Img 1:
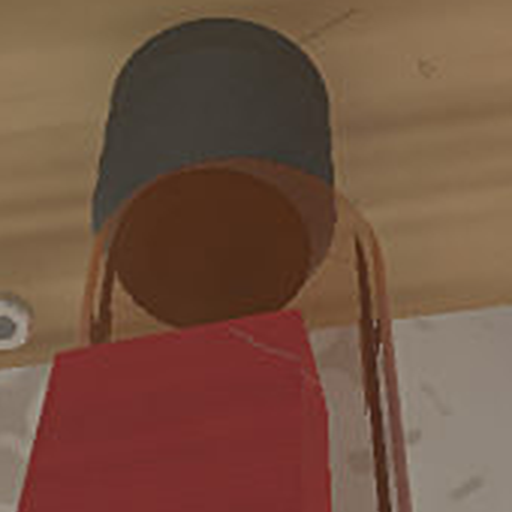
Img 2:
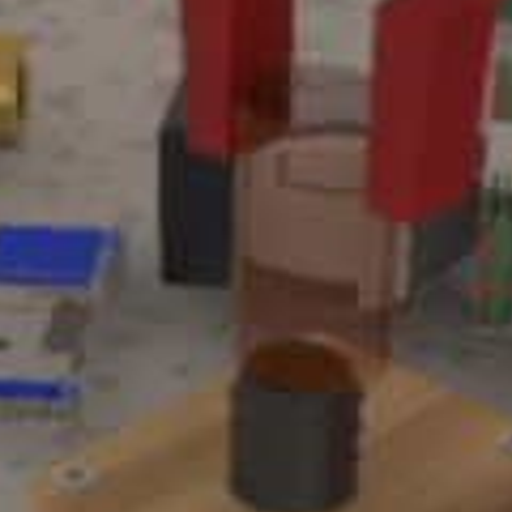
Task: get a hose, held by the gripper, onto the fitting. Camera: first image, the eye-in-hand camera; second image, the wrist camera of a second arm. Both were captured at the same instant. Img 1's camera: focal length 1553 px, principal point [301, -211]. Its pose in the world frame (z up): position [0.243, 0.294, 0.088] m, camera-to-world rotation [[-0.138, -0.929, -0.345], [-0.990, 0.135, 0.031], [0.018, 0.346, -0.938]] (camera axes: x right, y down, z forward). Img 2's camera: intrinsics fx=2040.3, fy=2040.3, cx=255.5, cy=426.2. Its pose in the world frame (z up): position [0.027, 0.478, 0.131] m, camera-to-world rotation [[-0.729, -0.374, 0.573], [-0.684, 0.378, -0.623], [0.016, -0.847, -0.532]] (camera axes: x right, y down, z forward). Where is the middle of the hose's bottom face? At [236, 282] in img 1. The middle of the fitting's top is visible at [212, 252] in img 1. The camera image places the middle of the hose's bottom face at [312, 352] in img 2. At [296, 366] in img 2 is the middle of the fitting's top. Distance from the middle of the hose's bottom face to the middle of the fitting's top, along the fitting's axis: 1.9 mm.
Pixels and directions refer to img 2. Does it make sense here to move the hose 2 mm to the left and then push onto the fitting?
Yes. It's already straight, so go ahead.
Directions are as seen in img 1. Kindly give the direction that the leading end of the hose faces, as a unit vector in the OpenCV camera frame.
[-0.02, -0.35, 0.94]
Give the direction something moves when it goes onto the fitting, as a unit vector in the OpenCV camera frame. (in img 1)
[-0.02, -0.35, 0.94]
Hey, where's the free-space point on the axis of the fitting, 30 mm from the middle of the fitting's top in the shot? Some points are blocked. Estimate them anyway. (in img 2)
[303, 152]
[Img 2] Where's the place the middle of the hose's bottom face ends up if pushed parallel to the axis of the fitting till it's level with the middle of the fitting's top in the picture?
[312, 365]
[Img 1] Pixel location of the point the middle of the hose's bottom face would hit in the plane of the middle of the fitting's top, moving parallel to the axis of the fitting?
[237, 264]
